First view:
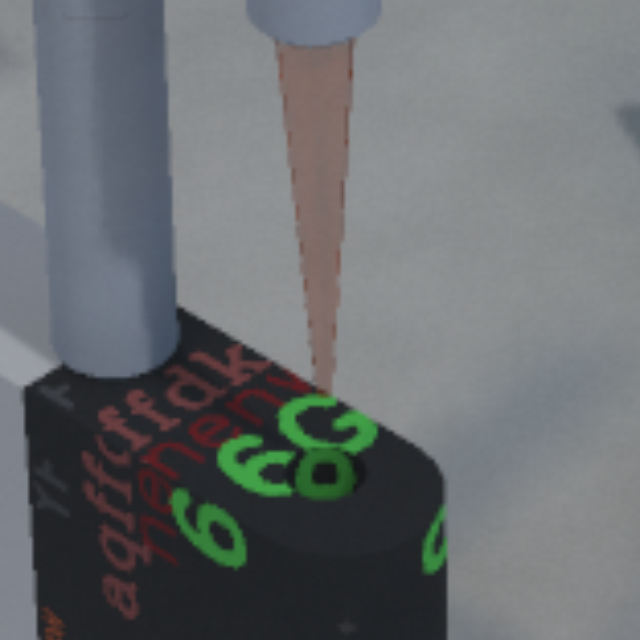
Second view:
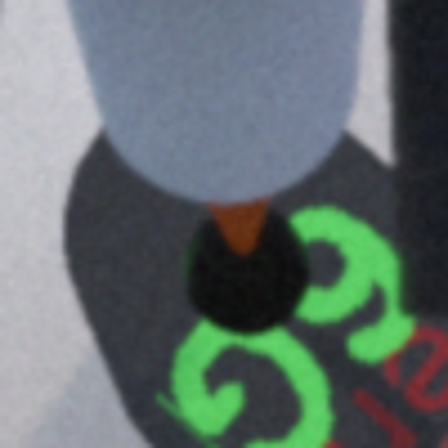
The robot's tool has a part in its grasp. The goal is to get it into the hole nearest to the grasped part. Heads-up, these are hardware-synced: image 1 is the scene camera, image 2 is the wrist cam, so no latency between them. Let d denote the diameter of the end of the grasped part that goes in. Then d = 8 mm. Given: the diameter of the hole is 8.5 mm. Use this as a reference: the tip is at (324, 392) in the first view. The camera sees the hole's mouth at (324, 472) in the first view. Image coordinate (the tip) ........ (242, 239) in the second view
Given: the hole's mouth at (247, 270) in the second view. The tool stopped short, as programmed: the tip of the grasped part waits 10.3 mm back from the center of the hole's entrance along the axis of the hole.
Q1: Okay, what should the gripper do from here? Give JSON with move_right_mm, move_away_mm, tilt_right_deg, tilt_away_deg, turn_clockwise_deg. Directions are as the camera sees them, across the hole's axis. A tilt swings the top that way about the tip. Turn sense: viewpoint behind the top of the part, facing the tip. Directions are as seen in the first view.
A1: {"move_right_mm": -0.1, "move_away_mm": 0.2, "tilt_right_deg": 0, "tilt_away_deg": 0, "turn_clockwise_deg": 0}
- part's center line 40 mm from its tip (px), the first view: (315, 65)
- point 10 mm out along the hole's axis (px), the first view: (322, 394)
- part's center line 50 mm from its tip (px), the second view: (223, 48)
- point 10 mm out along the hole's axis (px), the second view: (244, 243)
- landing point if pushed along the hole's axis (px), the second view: (245, 267)
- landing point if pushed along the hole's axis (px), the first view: (326, 473)
